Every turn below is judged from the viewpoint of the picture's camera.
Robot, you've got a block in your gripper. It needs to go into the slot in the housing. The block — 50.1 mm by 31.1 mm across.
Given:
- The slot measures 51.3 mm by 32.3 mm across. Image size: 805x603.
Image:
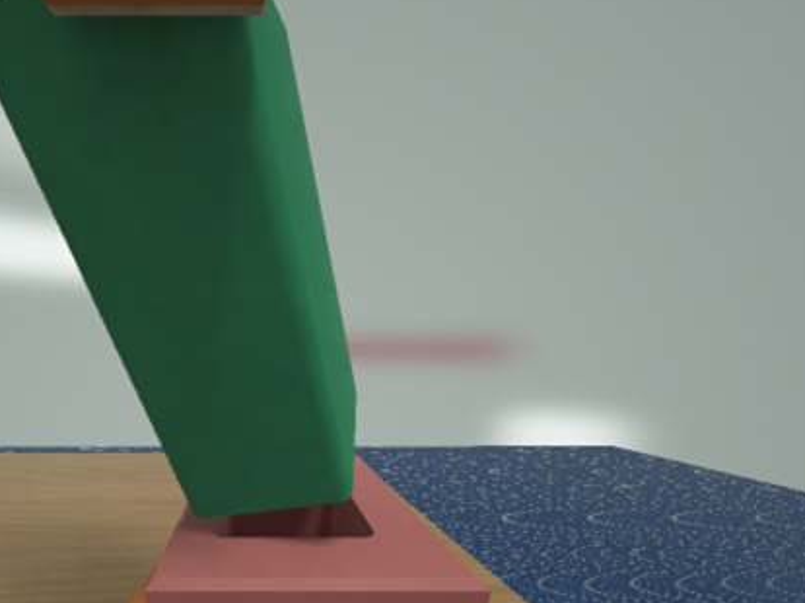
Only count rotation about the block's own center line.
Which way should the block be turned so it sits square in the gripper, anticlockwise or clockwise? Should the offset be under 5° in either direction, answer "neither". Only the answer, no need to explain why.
anticlockwise
